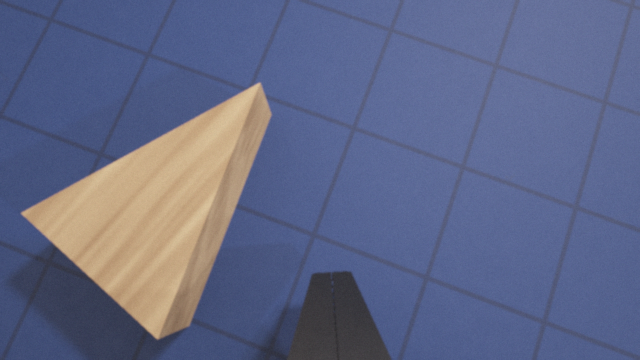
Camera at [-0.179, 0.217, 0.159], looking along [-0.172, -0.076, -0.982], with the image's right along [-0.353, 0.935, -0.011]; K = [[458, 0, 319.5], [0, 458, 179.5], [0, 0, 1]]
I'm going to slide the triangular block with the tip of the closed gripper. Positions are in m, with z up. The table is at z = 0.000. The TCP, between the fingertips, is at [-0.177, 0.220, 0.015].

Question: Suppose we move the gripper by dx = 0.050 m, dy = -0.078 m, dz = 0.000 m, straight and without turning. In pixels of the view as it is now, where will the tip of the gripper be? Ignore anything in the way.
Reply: [31, 341]

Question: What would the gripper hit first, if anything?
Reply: The triangular block

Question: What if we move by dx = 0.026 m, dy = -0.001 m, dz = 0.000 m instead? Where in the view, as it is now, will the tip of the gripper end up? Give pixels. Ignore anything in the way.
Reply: [298, 357]

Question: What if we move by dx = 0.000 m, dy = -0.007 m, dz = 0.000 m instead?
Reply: [311, 268]
